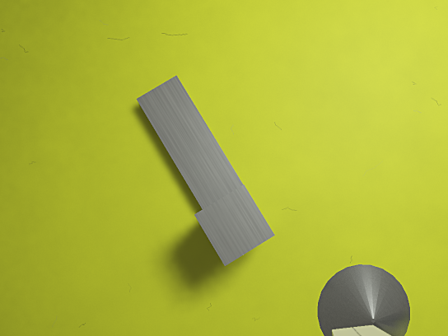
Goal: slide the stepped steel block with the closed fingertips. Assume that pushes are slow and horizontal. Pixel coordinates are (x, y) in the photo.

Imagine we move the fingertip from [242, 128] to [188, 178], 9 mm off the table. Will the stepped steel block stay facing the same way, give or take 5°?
No.
